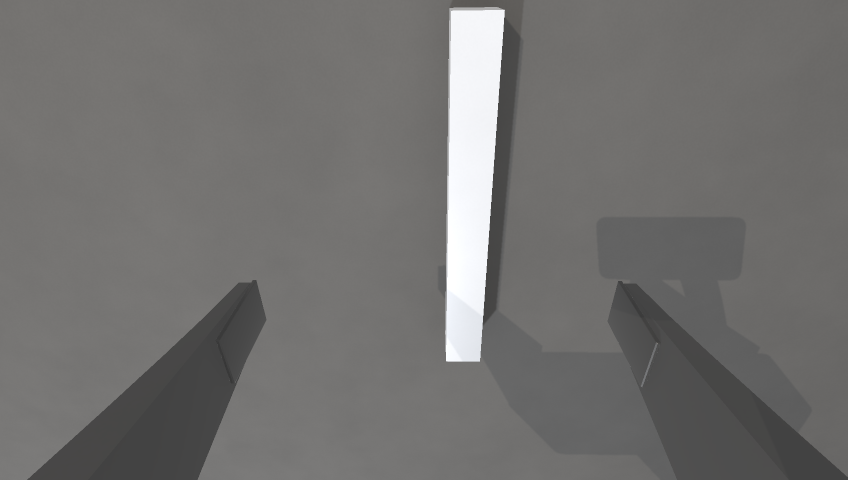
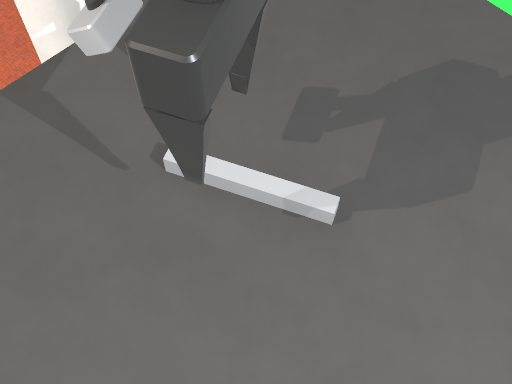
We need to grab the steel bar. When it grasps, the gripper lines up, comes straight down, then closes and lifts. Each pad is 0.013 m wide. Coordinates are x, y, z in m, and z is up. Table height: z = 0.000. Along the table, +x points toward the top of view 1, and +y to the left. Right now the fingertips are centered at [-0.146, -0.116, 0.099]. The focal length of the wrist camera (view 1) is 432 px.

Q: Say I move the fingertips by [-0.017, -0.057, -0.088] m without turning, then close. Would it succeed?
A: No

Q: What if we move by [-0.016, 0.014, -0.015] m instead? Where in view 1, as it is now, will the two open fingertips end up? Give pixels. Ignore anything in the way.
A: [243, 309] and [537, 310]

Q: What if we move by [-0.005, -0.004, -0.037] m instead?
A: [315, 242] and [582, 242]

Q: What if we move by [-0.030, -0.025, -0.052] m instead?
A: [384, 279] and [612, 280]

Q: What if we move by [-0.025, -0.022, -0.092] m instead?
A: [386, 220] and [579, 220]

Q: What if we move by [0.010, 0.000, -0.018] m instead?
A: [277, 231] and [596, 231]

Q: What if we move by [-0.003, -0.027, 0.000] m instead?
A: [365, 309] and [715, 311]

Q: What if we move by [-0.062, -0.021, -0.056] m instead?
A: [378, 331] and [583, 333]
